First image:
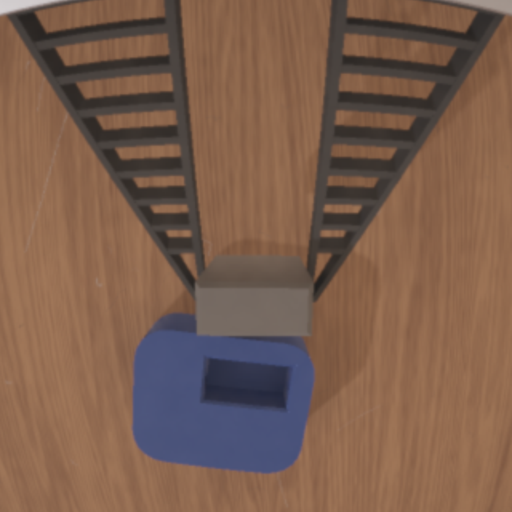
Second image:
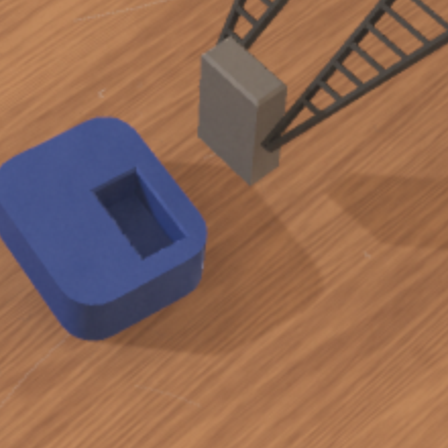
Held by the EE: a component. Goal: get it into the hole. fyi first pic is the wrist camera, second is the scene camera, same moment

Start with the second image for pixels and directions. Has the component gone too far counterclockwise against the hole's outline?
Yes
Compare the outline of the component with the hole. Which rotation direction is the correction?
Clockwise
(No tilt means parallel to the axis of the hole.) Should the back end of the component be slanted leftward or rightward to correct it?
It should be slanted rightward.
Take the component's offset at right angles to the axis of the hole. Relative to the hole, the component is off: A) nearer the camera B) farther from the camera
B
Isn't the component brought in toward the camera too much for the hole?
No
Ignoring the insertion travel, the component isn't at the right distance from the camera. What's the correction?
Bring it closer to the camera.
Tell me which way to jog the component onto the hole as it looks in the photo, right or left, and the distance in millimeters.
Left, 30.6 millimeters
